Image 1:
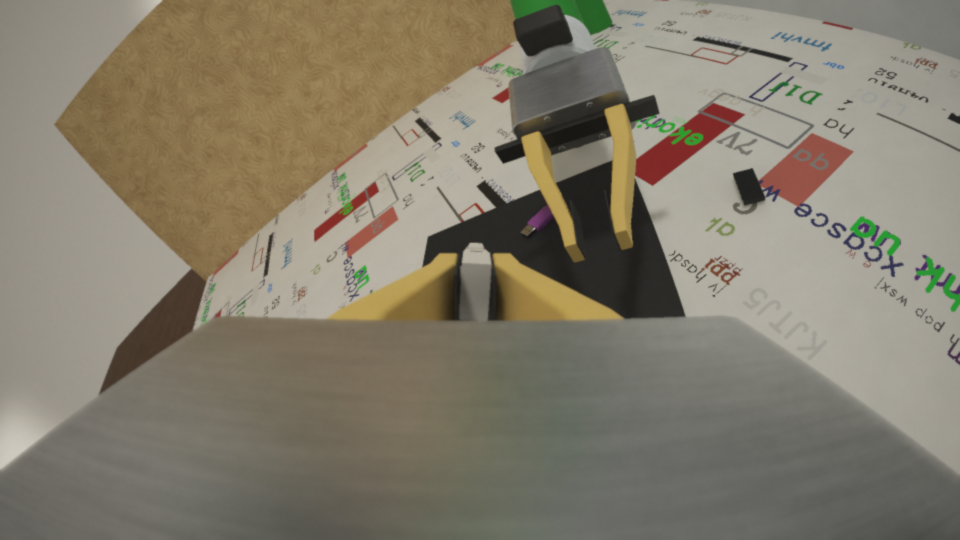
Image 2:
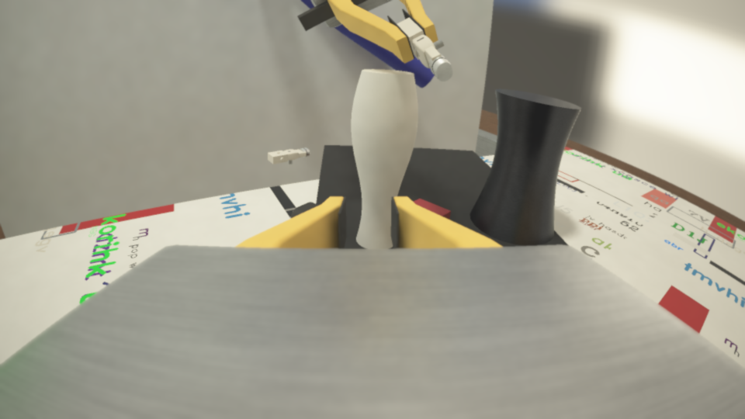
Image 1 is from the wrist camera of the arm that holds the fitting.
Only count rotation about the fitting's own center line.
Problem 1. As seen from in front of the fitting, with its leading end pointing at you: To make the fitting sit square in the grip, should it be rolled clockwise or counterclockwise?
clockwise

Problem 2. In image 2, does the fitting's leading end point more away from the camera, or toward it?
toward
